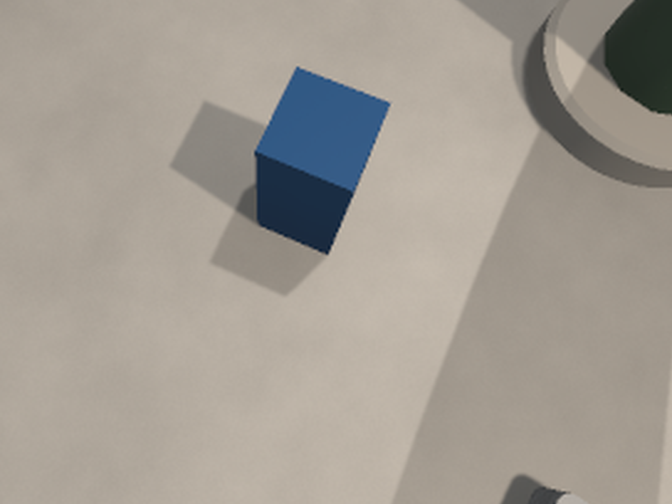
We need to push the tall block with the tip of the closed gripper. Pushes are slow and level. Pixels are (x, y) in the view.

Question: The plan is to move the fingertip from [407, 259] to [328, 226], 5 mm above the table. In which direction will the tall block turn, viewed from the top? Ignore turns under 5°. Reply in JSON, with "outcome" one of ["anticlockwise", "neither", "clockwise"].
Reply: {"outcome": "clockwise"}
